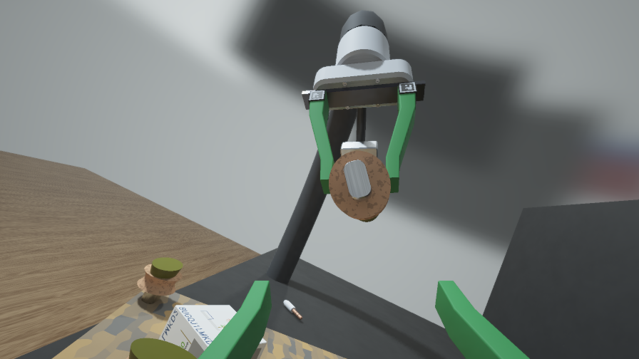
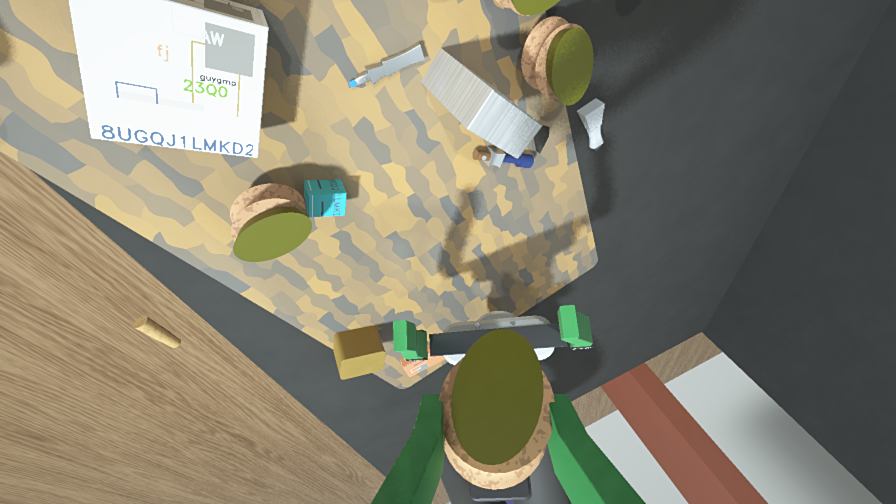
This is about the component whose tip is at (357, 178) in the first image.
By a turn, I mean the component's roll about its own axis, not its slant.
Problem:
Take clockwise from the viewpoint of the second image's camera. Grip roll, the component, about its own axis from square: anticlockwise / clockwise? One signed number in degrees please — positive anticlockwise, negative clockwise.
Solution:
-13
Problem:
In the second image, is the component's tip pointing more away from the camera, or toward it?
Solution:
Away
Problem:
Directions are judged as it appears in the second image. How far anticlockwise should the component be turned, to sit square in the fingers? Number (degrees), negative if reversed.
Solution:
13
